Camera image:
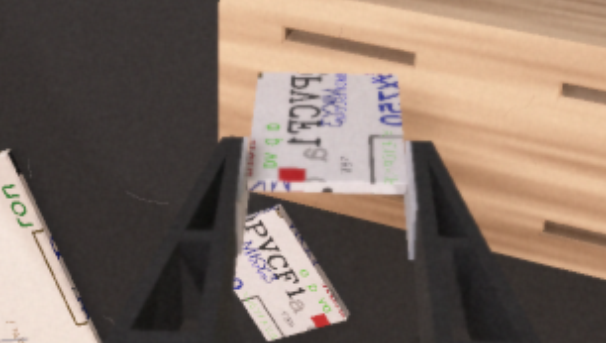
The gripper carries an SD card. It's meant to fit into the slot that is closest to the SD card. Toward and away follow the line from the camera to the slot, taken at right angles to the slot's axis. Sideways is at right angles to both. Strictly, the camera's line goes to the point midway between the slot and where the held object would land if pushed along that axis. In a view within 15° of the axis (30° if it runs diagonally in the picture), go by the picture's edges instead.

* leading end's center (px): (327, 78)
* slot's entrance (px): (347, 47)
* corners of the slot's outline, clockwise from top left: (284, 28), (413, 54), (412, 67), (284, 41)
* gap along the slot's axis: 11.3 mm
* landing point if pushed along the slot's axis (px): (347, 48)
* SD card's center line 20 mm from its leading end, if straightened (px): (287, 137)
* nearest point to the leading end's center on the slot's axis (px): (327, 77)

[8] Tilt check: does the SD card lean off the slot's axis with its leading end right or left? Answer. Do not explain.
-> left

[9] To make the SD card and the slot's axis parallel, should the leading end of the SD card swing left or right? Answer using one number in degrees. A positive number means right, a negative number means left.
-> +16

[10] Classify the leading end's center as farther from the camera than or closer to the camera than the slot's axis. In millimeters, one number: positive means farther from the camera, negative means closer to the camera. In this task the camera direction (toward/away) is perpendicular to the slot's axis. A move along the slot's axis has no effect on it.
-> +0.1

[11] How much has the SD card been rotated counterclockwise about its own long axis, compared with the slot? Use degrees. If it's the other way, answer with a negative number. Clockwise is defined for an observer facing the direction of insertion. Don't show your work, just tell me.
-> +1
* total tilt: 18 degrees
